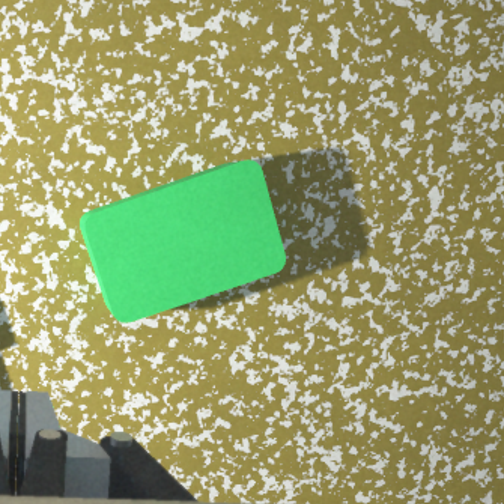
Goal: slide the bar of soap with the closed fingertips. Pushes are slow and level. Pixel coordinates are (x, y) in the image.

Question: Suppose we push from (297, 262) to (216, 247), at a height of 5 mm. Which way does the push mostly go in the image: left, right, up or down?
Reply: left

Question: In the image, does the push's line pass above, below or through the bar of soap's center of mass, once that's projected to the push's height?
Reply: Through it

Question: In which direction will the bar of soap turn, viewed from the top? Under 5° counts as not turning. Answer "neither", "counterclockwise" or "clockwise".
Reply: neither
